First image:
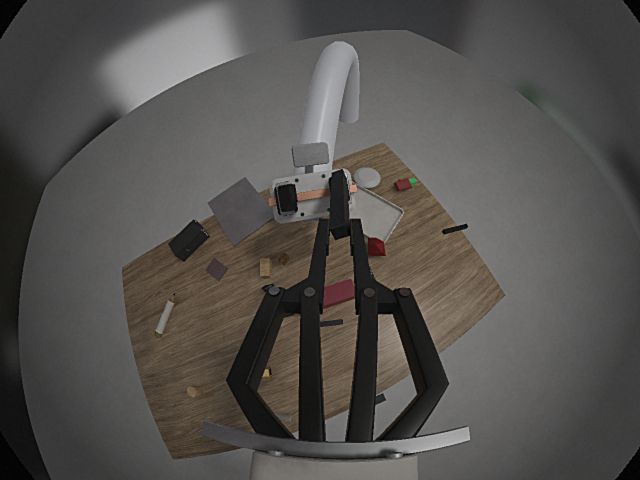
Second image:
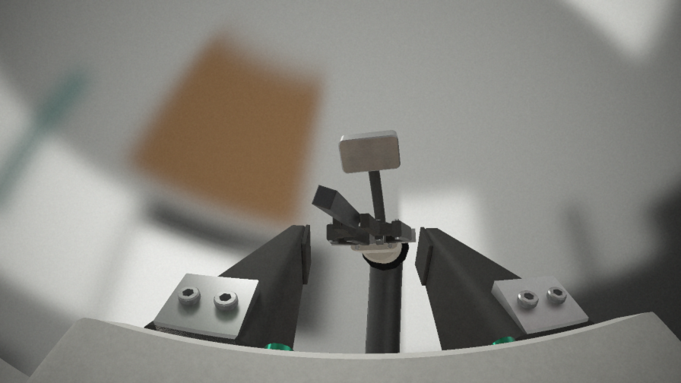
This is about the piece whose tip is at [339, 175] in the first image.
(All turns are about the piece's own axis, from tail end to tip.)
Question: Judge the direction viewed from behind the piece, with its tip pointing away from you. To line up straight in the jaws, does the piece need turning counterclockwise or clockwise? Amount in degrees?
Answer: clockwise, 21.6 degrees
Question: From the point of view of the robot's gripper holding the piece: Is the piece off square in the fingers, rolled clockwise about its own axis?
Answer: no
